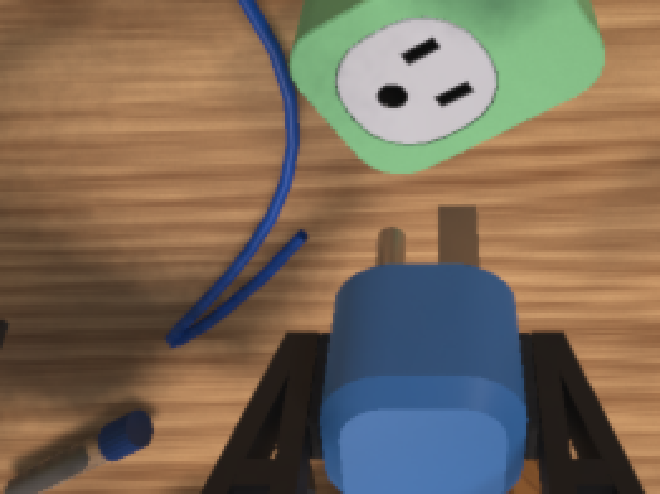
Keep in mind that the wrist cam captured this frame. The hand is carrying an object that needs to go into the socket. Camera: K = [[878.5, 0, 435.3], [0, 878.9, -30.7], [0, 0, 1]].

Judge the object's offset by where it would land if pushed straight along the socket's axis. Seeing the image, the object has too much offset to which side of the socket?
The right

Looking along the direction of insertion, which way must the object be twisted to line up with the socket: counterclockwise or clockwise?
counterclockwise

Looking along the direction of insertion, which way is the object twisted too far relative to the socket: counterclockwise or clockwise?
clockwise

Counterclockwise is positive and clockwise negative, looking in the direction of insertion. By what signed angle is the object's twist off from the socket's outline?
-32°

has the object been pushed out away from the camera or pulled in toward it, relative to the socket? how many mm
pushed out away from the camera, 3.8 mm

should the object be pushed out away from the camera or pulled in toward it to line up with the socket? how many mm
pulled in toward the camera, 3.8 mm

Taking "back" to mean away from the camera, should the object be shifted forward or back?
forward
